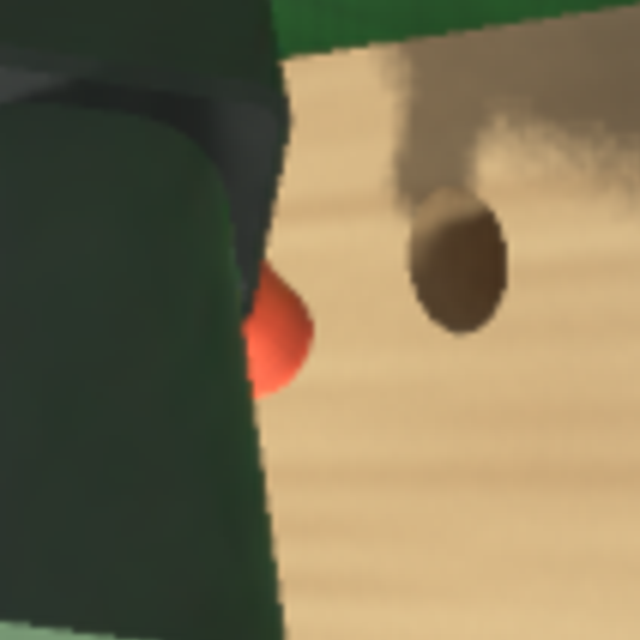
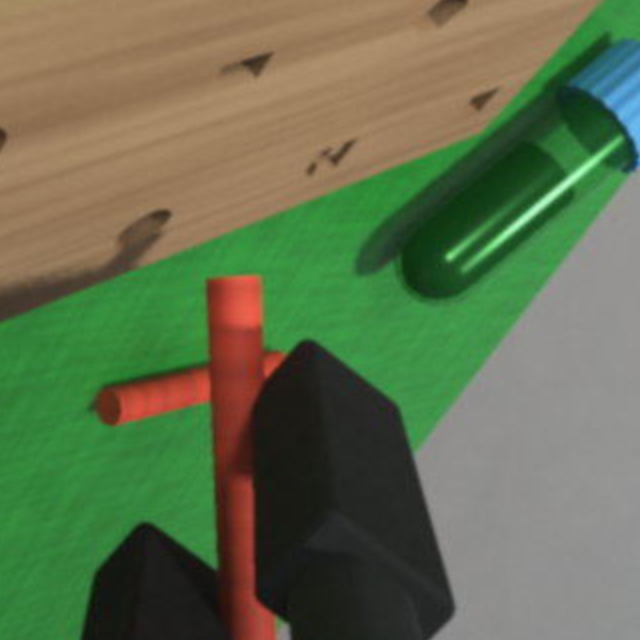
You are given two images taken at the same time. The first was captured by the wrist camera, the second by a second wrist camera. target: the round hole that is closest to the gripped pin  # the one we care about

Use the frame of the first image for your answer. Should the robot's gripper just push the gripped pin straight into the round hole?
Not yet. Swing the gripped pin's rear end 28 degrees down in the image and 18 degrees away from the camera, pivoting on its tip. Move the gripped pin 0.0037 m up in the image and 0.0038 m towards the camera. Then slide it straight in.
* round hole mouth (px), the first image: (457, 259)
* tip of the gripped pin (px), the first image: (261, 341)
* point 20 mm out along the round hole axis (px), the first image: (145, 259)
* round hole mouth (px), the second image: (142, 229)
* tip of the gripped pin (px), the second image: (232, 276)
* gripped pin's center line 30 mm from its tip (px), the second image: (245, 578)
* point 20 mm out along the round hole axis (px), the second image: (243, 390)
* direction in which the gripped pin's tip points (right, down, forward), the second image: [-0.04, -0.99, 0.10]
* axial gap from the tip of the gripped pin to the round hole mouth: 0.0098 m
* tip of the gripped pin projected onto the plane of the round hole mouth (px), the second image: (183, 200)
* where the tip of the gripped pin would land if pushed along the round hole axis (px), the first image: (407, 338)
